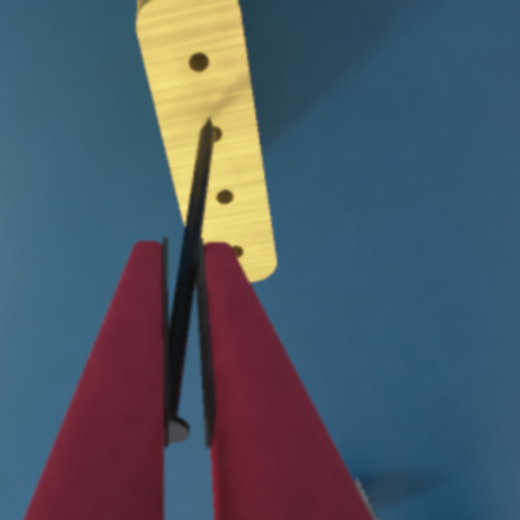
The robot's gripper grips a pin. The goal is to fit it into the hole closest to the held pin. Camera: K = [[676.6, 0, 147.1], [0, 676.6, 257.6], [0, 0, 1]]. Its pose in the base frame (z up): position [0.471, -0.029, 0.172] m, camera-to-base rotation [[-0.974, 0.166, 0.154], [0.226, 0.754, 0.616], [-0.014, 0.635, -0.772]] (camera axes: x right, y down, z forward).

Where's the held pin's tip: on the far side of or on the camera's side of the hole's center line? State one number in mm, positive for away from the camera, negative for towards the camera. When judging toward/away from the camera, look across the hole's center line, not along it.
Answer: -4
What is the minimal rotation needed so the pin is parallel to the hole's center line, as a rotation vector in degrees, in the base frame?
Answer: [8, -10, 0]
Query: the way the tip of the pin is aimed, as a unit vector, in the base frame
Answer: [-0.17, -0.14, -0.98]
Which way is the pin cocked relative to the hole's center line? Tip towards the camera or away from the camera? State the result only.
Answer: towards
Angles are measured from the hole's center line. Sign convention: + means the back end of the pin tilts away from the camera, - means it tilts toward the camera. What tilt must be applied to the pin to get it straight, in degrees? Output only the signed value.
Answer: -9
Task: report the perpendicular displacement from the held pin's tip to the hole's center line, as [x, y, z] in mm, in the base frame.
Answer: [0.0, 3.8, 0.0]
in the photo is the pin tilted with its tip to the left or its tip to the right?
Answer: right
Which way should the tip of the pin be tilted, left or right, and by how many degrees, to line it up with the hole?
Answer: Left, 9 degrees
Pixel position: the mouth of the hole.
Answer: x=212, y=134
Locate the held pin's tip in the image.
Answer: x=209, y=118
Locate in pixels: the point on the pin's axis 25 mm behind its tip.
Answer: x=196, y=206
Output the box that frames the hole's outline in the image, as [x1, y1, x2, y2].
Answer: [203, 126, 222, 142]
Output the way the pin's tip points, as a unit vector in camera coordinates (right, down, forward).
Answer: [0.15, -0.75, 0.64]
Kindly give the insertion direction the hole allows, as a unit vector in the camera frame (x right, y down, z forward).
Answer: [0.01, -0.63, 0.77]
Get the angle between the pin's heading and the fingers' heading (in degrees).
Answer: 13
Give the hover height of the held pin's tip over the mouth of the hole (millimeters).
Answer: 0
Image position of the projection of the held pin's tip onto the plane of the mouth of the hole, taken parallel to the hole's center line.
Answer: x=209, y=118
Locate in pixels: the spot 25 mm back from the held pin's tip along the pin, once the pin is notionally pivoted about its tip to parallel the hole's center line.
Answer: x=217, y=187
